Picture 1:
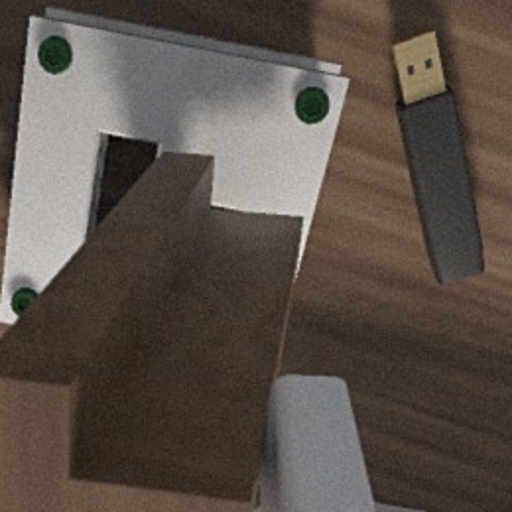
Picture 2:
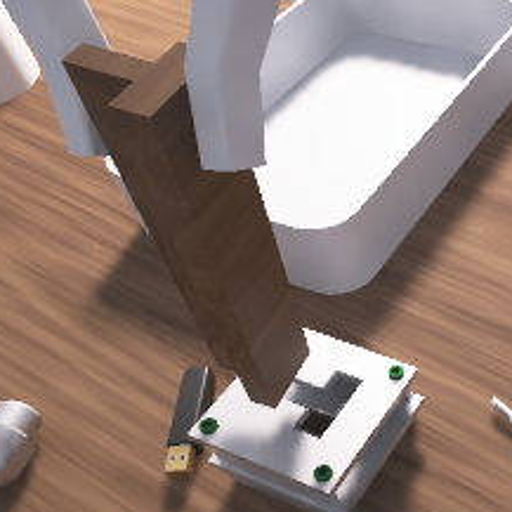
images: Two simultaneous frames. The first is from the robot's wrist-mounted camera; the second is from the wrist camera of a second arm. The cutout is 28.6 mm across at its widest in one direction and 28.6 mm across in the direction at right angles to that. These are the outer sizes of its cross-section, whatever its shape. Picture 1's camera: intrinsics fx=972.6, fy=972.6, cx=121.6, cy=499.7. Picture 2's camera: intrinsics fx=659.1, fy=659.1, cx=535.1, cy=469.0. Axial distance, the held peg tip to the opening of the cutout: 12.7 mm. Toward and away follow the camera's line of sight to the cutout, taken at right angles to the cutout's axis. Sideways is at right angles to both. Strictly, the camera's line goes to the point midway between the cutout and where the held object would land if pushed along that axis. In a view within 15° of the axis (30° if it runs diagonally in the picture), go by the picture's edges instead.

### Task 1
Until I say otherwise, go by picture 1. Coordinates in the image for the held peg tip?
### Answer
[229, 230]

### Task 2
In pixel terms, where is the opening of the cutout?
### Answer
[158, 220]

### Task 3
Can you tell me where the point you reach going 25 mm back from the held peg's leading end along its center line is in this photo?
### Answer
[212, 271]

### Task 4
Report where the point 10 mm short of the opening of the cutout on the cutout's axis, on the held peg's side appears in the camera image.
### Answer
[155, 235]

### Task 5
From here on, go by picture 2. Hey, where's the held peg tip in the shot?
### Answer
[258, 369]

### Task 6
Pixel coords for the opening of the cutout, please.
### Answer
[308, 395]

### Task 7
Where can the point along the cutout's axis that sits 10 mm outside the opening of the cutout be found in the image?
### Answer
[300, 378]

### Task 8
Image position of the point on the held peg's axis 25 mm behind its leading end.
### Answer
[237, 320]

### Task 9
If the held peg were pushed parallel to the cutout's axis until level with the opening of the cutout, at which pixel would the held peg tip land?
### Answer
[271, 392]

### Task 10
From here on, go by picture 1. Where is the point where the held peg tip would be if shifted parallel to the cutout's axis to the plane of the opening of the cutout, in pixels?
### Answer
[230, 212]

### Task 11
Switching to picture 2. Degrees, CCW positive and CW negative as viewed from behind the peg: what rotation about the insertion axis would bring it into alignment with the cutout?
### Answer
-8°

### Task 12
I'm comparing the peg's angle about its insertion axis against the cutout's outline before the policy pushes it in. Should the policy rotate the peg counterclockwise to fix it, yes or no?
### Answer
No.

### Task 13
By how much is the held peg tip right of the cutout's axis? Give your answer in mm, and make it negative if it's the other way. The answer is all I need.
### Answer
-11.3

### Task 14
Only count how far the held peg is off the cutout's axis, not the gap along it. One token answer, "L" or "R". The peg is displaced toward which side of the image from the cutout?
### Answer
L

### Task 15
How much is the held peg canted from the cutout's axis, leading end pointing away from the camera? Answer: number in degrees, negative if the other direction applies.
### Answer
5

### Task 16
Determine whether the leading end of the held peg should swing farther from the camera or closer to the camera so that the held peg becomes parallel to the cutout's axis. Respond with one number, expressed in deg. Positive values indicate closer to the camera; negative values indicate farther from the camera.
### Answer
5

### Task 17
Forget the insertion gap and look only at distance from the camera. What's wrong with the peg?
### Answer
Too far from the camera.

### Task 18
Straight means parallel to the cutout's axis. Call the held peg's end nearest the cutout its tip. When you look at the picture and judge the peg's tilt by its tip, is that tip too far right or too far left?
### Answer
The tip is too far left.

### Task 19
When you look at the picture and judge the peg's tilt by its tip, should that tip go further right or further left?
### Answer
The tip should go further right.
